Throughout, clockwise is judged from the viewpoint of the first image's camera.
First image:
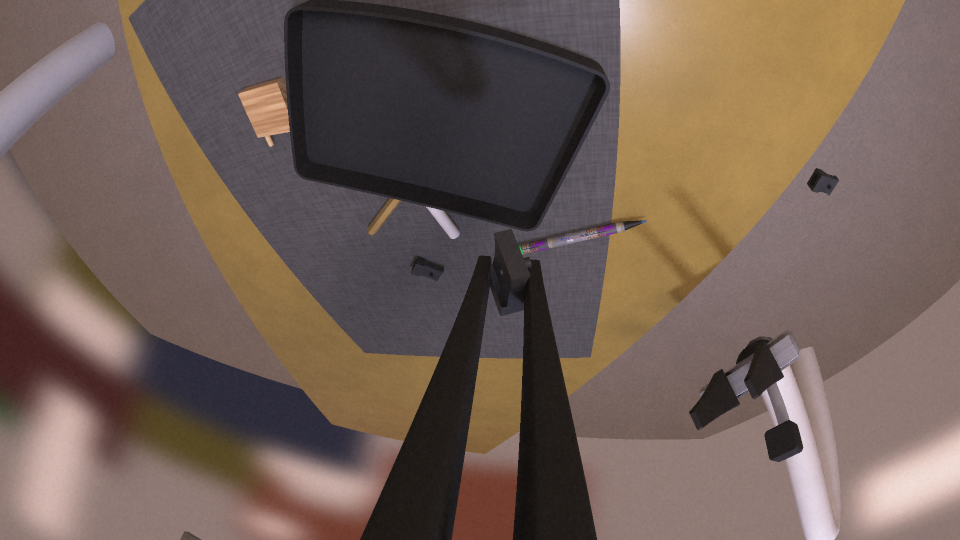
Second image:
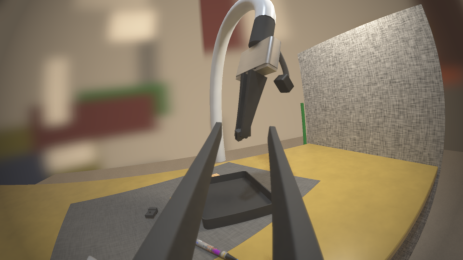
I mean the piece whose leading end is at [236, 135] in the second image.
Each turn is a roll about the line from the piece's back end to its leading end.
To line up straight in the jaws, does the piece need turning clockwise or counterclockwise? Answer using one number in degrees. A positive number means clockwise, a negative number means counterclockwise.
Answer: 22.1
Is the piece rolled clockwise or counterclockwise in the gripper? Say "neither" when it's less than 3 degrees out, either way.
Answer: counterclockwise
